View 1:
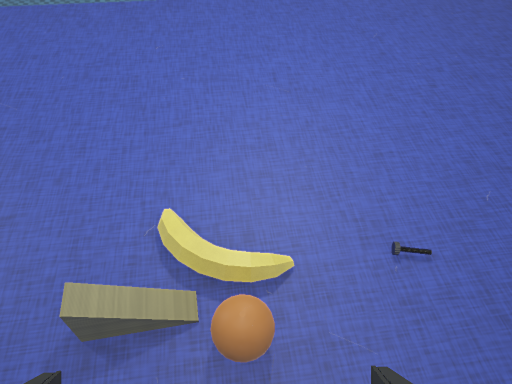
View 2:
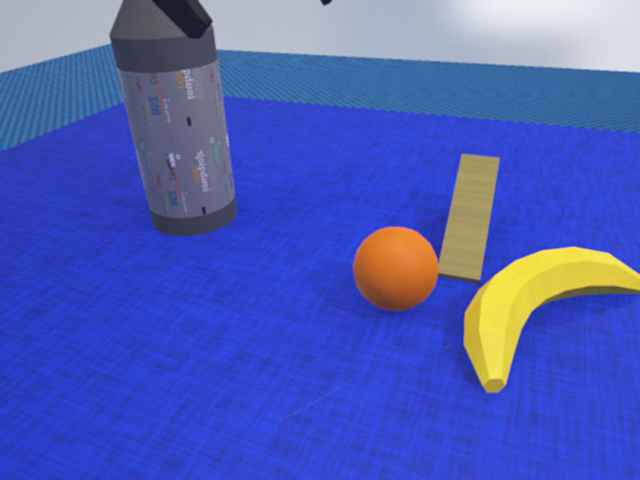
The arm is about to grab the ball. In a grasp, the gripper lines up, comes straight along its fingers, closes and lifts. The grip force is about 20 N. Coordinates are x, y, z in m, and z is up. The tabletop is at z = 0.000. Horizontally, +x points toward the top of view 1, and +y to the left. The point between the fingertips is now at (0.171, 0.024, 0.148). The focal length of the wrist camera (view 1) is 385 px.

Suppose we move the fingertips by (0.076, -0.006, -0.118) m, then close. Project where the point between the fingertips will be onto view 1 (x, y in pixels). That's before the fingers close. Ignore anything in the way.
(242, 315)

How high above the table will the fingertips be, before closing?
0.031 m

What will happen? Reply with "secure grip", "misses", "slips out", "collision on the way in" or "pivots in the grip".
secure grip
